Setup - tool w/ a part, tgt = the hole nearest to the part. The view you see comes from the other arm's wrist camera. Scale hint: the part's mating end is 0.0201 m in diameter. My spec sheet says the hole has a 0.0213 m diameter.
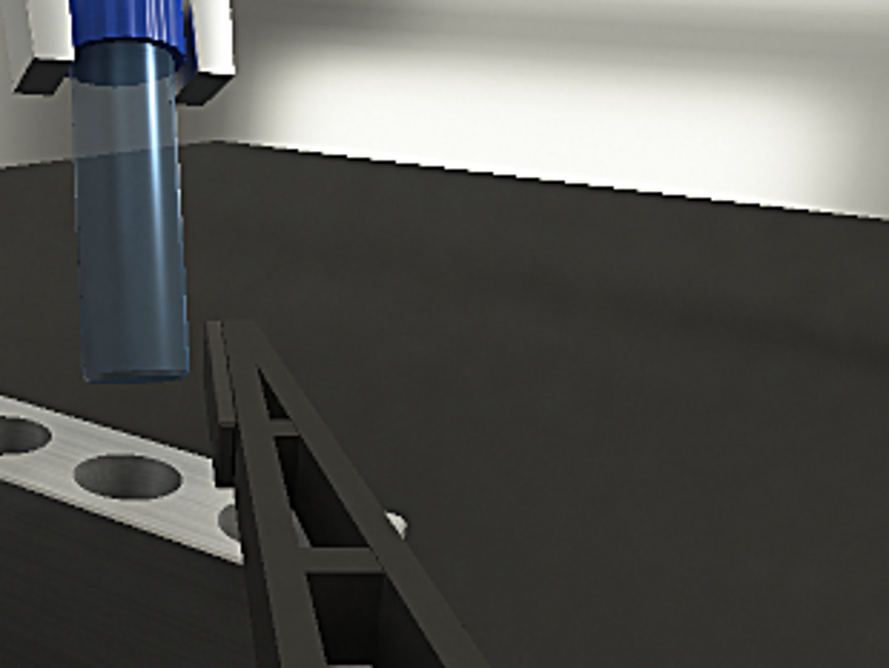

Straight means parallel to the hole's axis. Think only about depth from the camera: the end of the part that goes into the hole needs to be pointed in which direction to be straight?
Away from the camera
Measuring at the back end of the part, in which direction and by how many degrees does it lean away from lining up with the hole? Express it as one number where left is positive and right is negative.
+6.6°
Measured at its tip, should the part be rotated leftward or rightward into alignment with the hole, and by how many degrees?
Leftward, 6.6°
